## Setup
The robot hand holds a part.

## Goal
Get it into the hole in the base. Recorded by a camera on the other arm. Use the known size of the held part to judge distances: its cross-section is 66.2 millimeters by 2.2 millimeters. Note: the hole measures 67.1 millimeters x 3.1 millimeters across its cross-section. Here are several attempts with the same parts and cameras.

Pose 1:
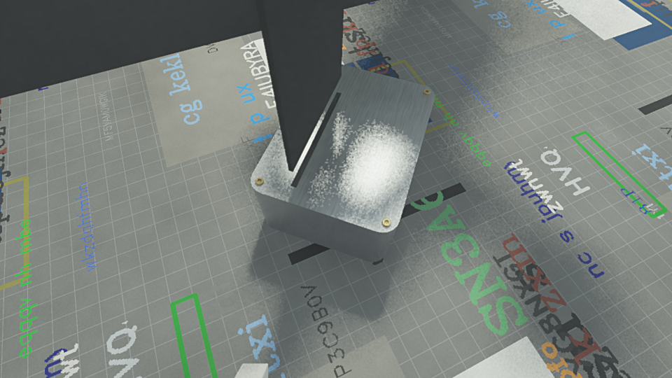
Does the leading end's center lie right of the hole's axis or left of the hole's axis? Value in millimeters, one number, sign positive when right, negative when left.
0.0
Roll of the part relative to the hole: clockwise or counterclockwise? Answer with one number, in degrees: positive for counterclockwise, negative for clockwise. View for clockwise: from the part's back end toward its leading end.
0
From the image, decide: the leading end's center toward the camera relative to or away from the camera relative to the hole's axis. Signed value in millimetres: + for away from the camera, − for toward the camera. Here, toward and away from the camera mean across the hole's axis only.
0.0
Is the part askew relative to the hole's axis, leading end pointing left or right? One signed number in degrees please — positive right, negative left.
0
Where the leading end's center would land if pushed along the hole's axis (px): (318, 135)
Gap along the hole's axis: 12.8 mm

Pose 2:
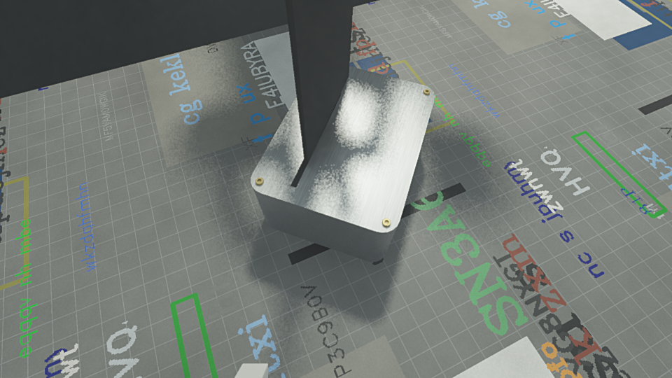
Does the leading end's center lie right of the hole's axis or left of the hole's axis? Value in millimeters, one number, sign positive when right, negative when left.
5.8
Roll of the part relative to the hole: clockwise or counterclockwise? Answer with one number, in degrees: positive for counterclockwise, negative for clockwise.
1
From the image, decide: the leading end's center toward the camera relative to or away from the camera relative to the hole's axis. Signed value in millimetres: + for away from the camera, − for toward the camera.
13.1
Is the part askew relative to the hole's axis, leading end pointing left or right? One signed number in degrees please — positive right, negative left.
0
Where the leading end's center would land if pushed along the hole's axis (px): (328, 116)
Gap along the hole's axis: 0.9 mm

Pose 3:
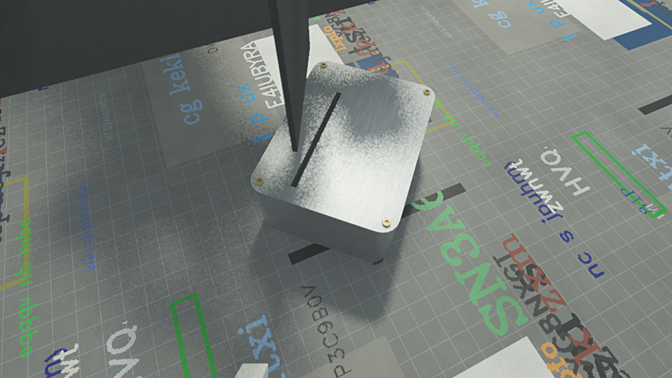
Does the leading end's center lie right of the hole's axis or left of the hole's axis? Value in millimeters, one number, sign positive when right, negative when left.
-6.4
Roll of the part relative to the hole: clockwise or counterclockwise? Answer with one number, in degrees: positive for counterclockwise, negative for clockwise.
17
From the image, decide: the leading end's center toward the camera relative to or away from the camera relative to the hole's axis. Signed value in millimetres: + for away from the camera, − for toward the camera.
3.2
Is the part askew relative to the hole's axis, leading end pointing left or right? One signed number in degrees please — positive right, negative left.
0
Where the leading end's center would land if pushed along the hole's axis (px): (305, 131)
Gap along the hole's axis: 26.9 mm

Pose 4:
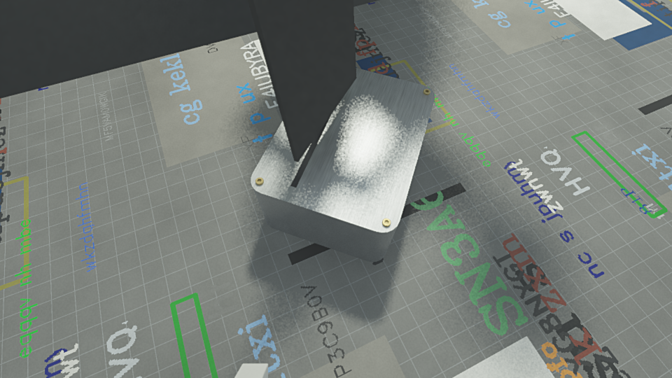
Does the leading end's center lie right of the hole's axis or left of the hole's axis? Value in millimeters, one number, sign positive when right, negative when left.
5.5
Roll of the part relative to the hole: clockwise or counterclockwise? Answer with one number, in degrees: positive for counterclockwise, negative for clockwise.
-7
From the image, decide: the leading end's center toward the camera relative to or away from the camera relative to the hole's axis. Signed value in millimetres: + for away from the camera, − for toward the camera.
6.3
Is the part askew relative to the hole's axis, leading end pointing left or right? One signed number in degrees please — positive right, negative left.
5
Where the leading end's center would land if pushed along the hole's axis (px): (328, 126)
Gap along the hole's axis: 7.9 mm

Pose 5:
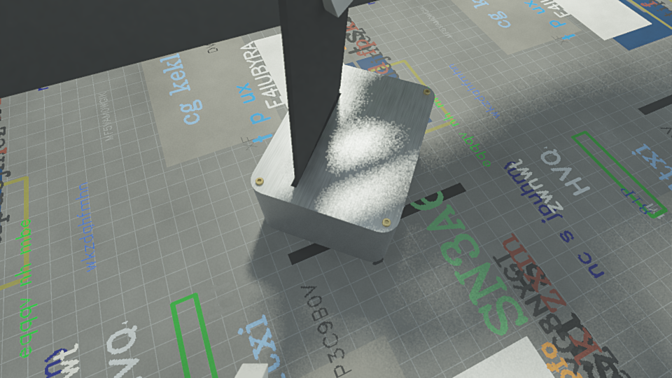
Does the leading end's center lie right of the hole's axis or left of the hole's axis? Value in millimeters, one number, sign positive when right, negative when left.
0.8
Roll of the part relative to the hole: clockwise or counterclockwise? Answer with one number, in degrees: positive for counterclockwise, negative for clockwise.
1
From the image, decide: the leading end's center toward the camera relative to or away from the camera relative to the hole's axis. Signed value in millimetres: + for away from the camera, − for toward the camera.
2.9
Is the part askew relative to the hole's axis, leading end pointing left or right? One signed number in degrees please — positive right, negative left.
-3
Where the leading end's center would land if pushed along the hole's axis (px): (319, 131)
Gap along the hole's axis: 0.8 mm

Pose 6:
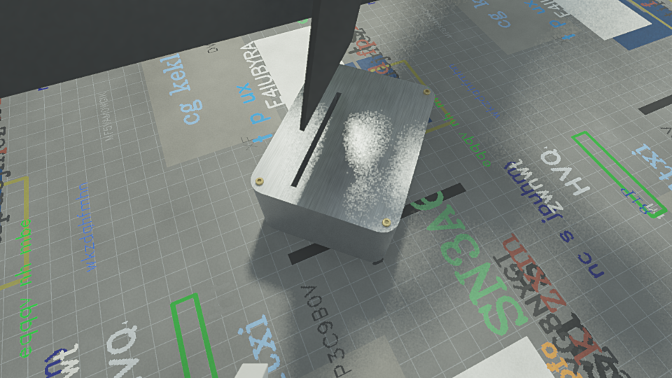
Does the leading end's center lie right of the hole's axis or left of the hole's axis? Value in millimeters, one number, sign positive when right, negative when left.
5.7
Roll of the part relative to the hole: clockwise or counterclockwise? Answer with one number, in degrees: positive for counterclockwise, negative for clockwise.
0
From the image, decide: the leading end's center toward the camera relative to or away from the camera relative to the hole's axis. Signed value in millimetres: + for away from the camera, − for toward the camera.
10.7
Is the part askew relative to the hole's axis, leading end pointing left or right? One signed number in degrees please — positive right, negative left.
-8
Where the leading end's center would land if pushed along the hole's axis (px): (328, 119)
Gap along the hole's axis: 27.5 mm

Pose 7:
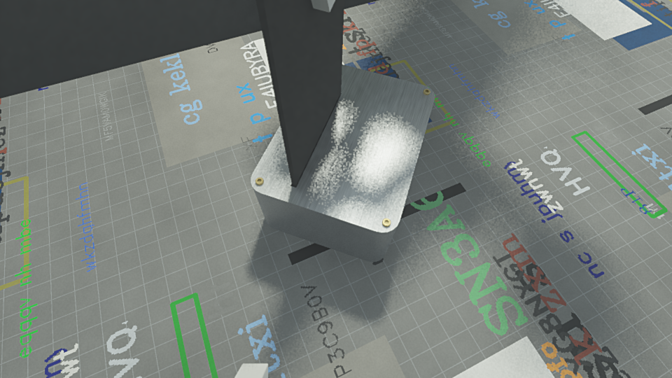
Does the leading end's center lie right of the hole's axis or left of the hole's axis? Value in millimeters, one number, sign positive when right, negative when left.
0.2
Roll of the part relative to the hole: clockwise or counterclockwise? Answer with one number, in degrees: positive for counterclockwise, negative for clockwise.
0
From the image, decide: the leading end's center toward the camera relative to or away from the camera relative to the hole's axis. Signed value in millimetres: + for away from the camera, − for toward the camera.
0.2
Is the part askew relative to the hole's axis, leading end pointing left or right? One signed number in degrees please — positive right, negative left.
0
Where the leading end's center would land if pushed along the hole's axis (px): (318, 135)
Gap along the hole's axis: 0.9 mm

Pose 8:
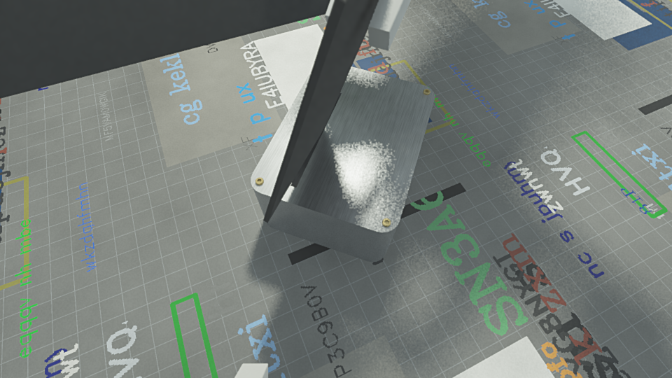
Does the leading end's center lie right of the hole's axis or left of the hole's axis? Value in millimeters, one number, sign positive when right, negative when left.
-11.4
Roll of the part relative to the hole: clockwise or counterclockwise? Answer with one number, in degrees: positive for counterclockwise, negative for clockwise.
-2
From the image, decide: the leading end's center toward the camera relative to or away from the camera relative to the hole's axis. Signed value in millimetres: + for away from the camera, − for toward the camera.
-24.0
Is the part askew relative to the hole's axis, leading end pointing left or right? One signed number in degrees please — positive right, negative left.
-18
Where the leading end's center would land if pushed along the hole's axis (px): (299, 175)
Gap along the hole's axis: 7.5 mm
